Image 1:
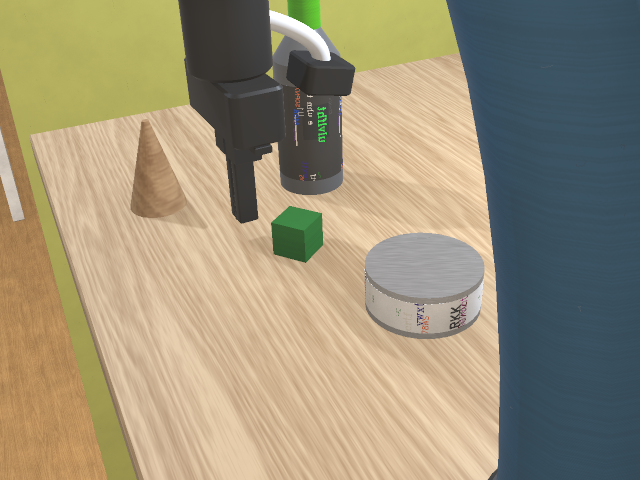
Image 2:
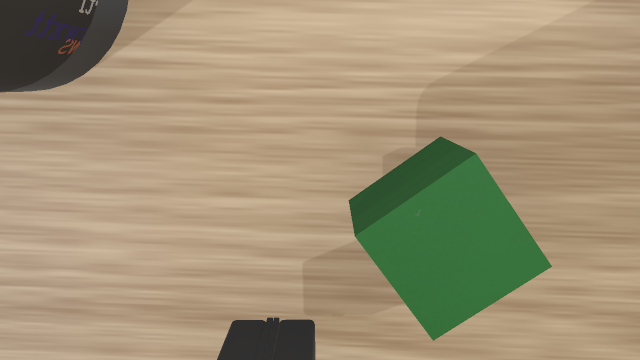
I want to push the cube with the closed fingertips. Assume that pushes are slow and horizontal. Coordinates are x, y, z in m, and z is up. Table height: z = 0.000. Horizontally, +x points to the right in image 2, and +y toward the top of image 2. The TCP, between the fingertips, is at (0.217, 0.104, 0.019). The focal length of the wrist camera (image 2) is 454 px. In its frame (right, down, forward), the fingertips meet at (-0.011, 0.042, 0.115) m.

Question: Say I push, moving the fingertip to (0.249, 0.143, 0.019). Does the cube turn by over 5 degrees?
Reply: Yes.
